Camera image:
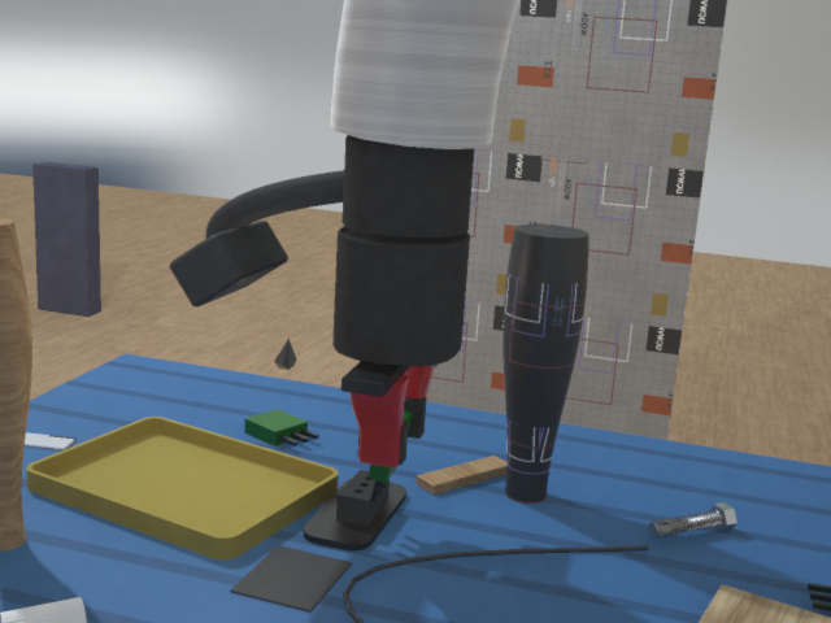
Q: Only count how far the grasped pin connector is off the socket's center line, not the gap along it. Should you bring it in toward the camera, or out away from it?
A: Out away from it

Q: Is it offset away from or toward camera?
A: Toward

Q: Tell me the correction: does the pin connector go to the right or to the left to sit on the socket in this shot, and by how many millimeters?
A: To the left, 7.1 millimeters

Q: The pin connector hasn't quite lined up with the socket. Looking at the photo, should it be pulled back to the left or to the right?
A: It should be pulled back to the left.

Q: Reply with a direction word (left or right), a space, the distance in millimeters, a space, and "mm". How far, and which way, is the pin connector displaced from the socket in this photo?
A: right 7.1 mm

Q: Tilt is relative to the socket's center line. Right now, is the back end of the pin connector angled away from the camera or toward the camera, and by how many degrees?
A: Toward the camera, 4 degrees

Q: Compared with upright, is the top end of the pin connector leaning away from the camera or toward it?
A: toward

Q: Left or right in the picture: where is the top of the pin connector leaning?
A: Right
